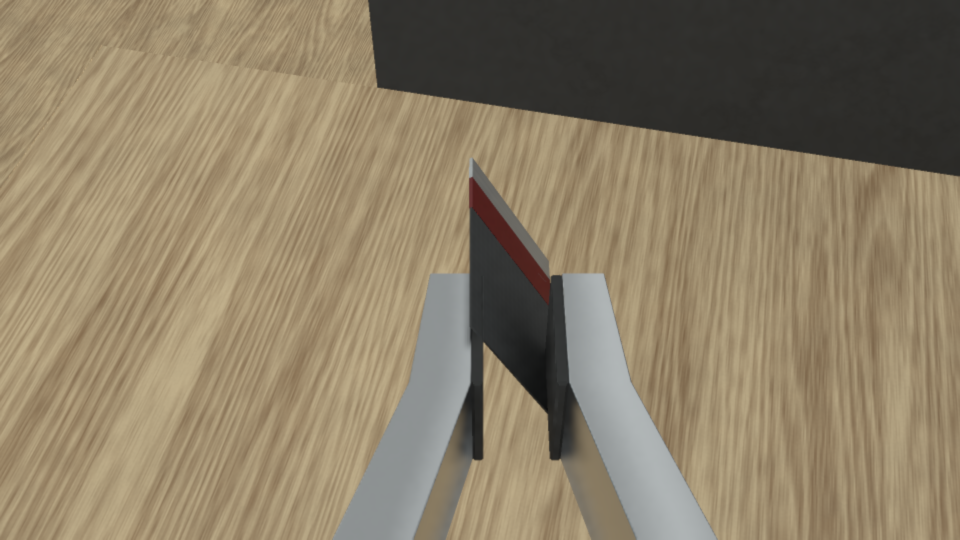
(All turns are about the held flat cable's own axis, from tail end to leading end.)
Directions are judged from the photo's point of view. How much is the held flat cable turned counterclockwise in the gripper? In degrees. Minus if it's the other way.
+28
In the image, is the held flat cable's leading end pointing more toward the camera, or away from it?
away
